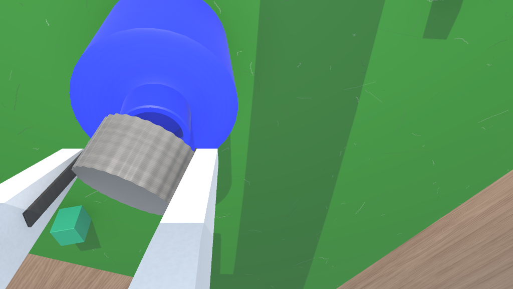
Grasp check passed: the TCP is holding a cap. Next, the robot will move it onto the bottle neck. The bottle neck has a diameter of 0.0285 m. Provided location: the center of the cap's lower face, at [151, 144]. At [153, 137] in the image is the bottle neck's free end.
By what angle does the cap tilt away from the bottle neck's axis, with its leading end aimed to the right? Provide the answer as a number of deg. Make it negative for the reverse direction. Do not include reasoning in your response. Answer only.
+17

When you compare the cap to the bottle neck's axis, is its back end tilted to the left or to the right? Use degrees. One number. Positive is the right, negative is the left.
-17

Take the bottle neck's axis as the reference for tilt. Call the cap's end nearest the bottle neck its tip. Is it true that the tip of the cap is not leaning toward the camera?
No

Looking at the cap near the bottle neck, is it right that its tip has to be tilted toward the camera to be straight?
No

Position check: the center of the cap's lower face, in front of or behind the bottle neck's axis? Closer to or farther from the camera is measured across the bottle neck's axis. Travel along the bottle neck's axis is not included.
in front

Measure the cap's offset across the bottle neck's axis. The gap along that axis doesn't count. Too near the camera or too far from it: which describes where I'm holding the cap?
Too near the camera.
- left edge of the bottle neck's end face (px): [116, 131]
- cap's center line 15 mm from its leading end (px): [131, 182]
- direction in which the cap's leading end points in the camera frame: [0.30, -0.83, 0.47]
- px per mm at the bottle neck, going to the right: 2.7
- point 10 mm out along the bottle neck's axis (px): [150, 153]
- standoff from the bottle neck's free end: 14.2 mm
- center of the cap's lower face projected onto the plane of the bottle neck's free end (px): [156, 121]
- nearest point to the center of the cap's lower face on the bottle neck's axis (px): [149, 161]
